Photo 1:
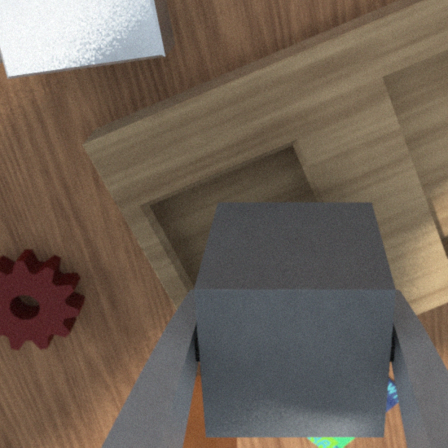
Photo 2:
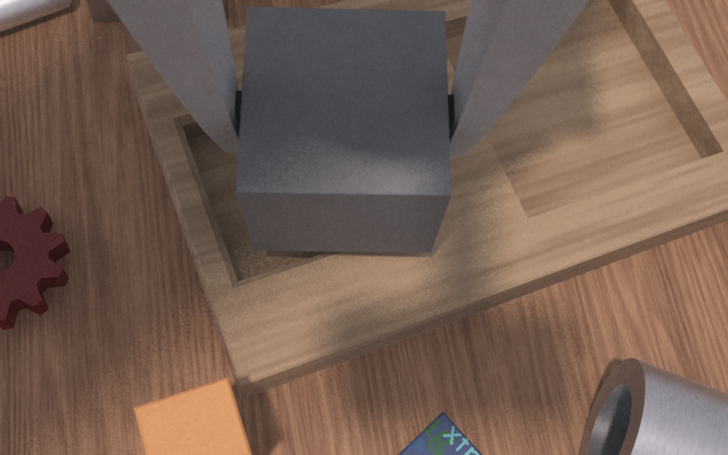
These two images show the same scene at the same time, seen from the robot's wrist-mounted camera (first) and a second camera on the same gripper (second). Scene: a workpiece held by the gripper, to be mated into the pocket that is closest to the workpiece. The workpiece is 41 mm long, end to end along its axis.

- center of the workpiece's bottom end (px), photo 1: (294, 267)
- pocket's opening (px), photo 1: (252, 242)
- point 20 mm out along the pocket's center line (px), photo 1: (253, 275)
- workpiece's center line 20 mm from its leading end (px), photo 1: (294, 309)
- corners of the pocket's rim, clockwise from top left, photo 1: (148, 208), (293, 147), (348, 273), (214, 328)
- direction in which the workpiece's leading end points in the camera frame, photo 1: [0.00, -0.36, 0.93]
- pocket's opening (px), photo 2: (294, 172)
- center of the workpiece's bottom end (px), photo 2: (344, 170)
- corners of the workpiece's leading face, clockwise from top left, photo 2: (262, 92), (427, 95), (431, 252), (254, 250)
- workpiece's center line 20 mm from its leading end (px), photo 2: (344, 138)
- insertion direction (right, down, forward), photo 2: [-0.13, 0.39, 0.91]
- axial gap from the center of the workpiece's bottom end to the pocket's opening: 10.4 mm
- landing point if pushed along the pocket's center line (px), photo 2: (340, 187)
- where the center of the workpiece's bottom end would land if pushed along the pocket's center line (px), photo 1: (291, 250)
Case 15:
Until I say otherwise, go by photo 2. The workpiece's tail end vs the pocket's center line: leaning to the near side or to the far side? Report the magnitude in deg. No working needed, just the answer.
5 deg to the near side
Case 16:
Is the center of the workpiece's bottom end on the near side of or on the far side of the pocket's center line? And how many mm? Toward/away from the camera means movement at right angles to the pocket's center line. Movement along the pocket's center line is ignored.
2.0 mm to the near side
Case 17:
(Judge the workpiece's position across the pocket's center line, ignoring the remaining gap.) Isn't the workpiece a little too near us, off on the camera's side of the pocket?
Yes
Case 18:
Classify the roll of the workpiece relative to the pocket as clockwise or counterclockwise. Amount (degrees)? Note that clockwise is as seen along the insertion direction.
22 deg clockwise
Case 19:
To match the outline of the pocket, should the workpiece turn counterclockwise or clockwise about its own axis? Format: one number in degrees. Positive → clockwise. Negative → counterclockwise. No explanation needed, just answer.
-22
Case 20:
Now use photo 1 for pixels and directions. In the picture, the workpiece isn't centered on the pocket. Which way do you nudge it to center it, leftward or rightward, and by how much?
Leftward, 12.5 mm
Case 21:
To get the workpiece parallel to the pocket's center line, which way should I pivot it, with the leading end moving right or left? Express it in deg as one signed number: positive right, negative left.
-6
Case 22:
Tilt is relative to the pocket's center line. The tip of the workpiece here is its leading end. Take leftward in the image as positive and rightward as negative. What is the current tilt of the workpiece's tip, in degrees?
-6°
